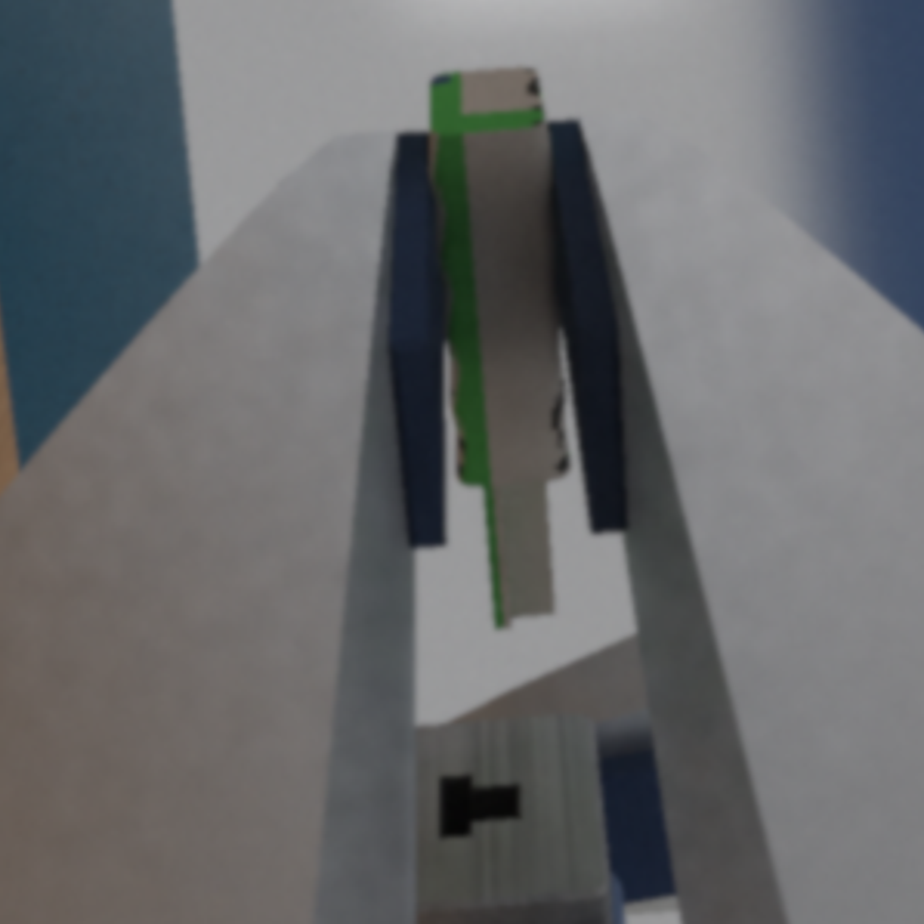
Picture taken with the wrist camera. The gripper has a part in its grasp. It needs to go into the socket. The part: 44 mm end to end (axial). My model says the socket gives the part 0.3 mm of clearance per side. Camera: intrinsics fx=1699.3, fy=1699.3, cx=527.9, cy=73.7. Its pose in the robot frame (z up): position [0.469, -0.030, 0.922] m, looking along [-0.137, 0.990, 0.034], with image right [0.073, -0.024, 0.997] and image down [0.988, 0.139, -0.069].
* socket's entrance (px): (479, 803)
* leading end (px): (524, 608)
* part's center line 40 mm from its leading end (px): (489, 148)
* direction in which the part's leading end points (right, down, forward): [0.06, 0.93, 0.36]
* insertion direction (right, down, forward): [0.06, 0.93, 0.36]

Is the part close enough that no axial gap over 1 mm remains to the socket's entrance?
no
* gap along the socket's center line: 7.8 mm
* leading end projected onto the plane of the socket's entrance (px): (530, 686)
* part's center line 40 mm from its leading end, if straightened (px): (489, 148)

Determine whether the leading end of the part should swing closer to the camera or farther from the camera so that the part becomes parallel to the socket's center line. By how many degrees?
0 degrees

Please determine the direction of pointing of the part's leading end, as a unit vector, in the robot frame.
[0.88, 0.48, 0.01]

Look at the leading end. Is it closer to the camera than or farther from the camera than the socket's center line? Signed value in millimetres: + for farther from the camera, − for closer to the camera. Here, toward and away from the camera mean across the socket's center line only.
12.0

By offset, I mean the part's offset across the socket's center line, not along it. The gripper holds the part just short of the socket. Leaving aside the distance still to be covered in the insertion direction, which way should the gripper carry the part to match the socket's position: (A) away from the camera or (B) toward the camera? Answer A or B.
B

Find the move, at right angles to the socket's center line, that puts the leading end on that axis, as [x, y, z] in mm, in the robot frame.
[5.9, -10.6, -4.4]

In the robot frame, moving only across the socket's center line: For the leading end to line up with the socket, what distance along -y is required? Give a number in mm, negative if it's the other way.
10.6

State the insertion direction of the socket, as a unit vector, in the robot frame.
[0.88, 0.48, 0.01]
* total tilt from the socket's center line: 0 degrees
